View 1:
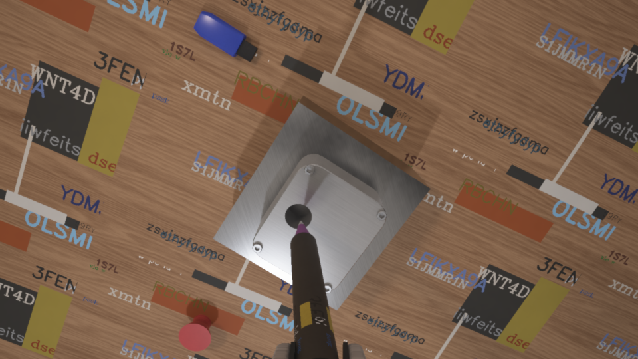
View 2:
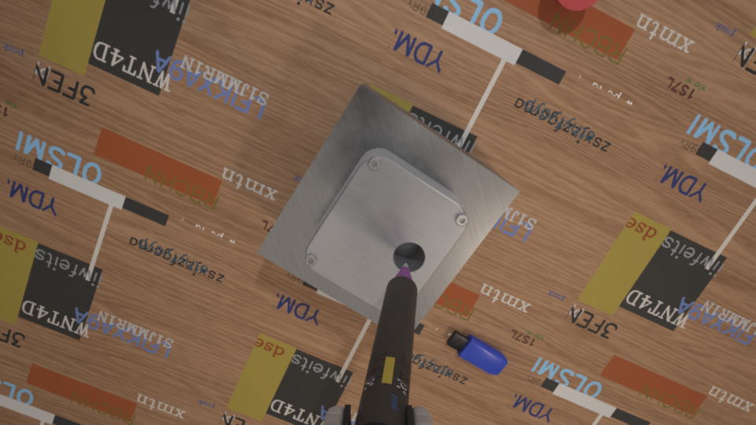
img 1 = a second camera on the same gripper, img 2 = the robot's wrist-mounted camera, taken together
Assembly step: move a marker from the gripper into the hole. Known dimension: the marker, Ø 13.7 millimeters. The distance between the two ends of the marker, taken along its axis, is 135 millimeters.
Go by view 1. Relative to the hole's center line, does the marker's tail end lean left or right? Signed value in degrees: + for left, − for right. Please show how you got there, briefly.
Leading end at x=300, y=222
50 mm back along its center line: x=305, y=262
If it were straight, that would be at x=294, y=262
The difference has a component of 10.7 px right
At about 2.11 px/mm, that's 10.7 / 2.11 = 5.1 mm
Its tail end leans asin(5.1 / 50) = 6° that way, so its leading end points left
Final answer: -6

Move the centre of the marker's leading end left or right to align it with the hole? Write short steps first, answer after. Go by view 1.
Leading end at x=300, y=222, hole at x=298, y=216
Gap along the axis ≈ 9.0 mm
Pushed straight in, it lands at x=301, y=216
Its miss has a component of 3.3 px right
Scale that way ≈ 1.61 px/mm
Offset = 3.3 / 1.61 = 2.0 mm
Final answer: Left

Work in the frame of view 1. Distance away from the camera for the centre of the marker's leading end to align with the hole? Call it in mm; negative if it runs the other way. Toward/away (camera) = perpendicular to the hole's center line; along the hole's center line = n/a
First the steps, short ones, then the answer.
View 1: leading end at x=300, y=222, hole at x=298, y=216
View 2: leading end at x=405, y=264, hole at x=409, y=257
Let g be the gap along the axis, d the offset away from view 1's camera, and s the offset to the right in view 1
s ≈ 2.0 mm
In view 1 it looks 2.8 mm out along the axis: 0.37 g + 0.93 d - 0.01 s = 2.8
In view 2 it looks 3.2 mm out along the axis: 0.37 g - 0.88 d - 0.29 s = 3.2
Solving: g = 9.0 mm, d = -0.5 mm
Final answer: 0.5
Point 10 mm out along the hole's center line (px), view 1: x=297, y=222
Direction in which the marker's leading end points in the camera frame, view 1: [-0.09, -0.28, 0.96]
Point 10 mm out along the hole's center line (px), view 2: x=410, y=264
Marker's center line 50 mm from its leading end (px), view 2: x=398, y=311
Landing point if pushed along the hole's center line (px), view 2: x=405, y=257

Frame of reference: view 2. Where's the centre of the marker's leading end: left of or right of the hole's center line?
Left

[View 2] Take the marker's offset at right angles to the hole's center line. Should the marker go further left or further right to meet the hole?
right
